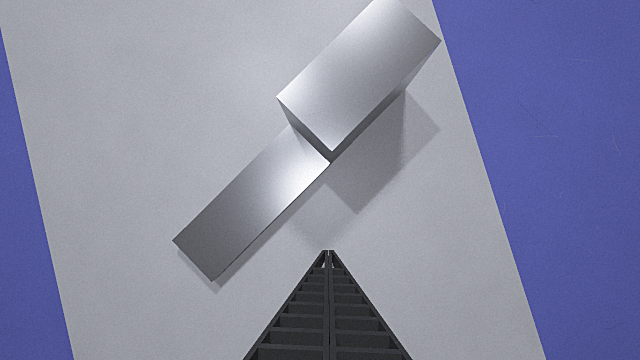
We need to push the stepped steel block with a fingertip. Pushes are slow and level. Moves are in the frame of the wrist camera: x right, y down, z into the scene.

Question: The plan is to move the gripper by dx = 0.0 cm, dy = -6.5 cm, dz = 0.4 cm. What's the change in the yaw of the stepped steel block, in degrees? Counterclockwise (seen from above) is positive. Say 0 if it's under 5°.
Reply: -11

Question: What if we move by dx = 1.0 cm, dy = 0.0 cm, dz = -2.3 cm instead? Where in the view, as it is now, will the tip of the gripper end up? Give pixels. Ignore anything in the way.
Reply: (350, 267)
